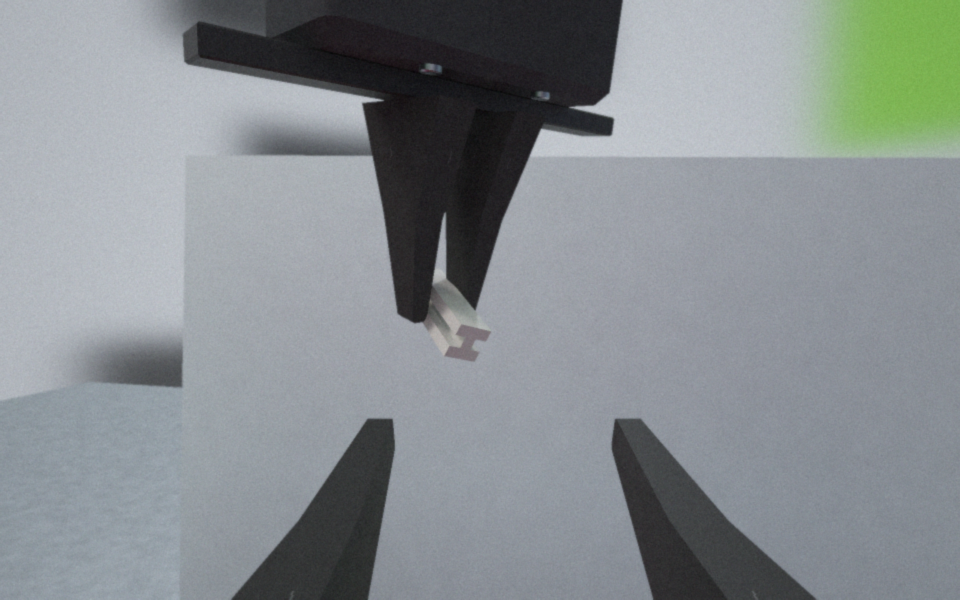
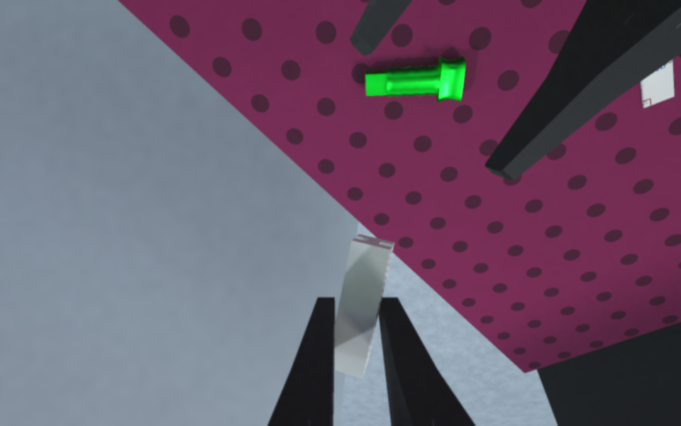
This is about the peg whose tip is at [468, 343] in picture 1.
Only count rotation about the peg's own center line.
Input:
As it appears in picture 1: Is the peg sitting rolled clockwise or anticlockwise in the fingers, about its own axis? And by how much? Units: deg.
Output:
clockwise, 14.0 degrees
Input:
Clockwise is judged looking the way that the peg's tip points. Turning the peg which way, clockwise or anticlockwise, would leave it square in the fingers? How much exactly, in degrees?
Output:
clockwise, 14.0 degrees
